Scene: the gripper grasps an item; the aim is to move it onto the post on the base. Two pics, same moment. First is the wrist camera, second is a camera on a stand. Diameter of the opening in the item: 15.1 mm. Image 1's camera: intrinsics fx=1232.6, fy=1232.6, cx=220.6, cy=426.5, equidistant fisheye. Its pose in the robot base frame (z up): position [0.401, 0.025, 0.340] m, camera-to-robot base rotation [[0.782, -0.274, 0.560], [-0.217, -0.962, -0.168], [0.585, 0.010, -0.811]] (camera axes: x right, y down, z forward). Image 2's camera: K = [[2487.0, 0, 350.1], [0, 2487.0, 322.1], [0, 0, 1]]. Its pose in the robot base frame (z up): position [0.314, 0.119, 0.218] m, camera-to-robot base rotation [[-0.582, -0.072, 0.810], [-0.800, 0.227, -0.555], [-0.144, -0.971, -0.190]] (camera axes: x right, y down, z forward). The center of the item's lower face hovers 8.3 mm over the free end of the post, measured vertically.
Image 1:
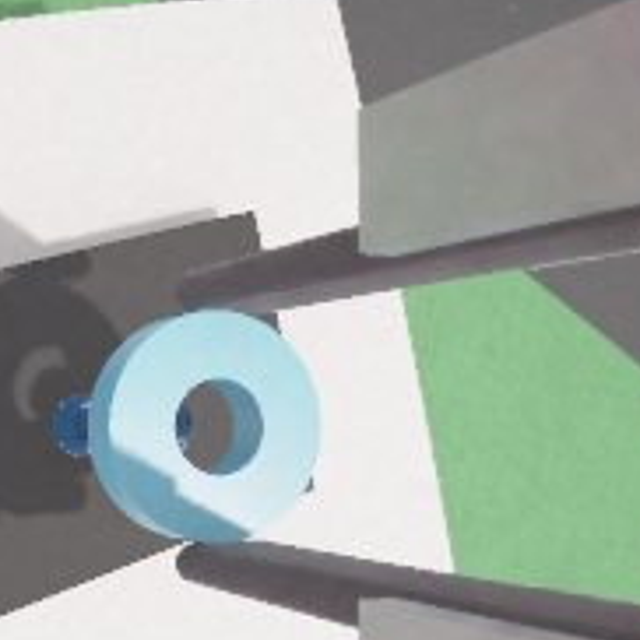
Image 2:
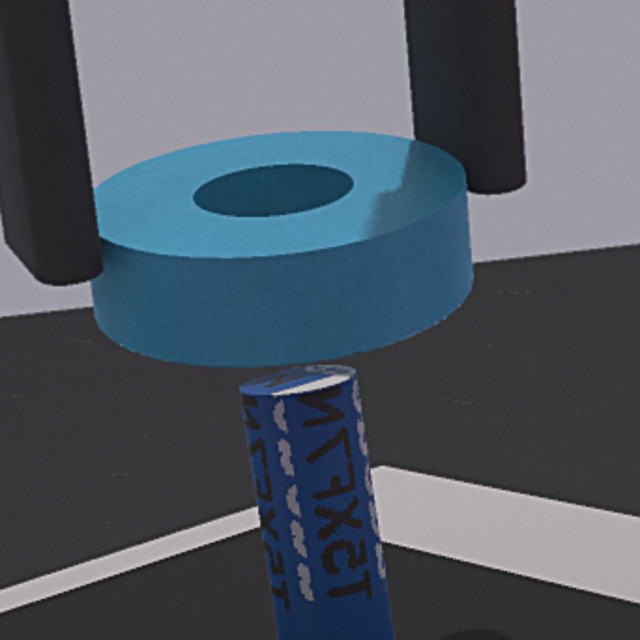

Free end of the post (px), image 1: (164, 426)
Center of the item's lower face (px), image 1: (192, 427)
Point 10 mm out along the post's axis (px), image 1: (198, 427)
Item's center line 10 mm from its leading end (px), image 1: (218, 427)
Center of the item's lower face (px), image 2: (284, 294)
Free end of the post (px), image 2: (297, 379)
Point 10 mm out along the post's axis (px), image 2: (281, 277)
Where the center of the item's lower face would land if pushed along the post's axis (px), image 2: (297, 379)
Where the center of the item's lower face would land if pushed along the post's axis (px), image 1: (164, 426)
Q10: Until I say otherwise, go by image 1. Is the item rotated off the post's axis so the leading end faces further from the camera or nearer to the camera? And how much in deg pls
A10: 11 degrees further
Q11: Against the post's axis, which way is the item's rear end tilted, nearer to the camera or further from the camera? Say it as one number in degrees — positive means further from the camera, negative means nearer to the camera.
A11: -11
